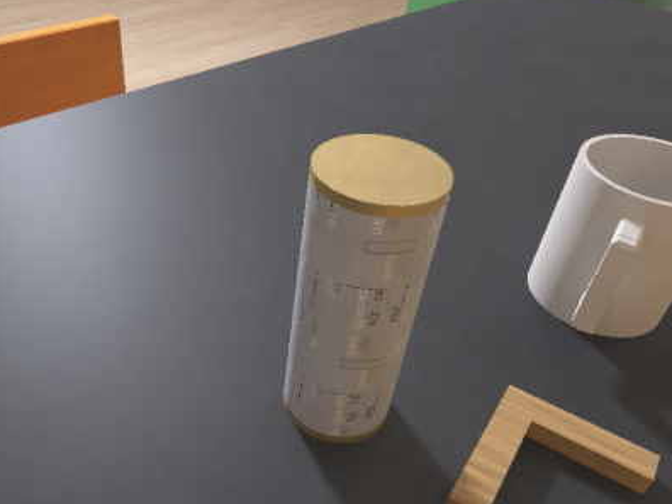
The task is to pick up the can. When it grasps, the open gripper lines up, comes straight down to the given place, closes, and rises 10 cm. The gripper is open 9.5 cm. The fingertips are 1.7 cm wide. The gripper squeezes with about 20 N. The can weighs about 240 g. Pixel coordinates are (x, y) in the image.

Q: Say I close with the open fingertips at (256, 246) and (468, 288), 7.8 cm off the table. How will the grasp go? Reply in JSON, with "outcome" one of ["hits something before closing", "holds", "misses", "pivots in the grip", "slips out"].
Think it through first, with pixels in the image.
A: Way in: clear.
The fingers overlap it by 5.6 cm from their tips.
Width at the pads: 5.1 cm
Once gripped, the pads press on it about 10° from head-on.
Weight: about 240 g
Center of mass: (354, 301), 1.2 cm horizontally from the middle of where it's gripped
The pads can hold that.
Answer: {"outcome": "holds"}
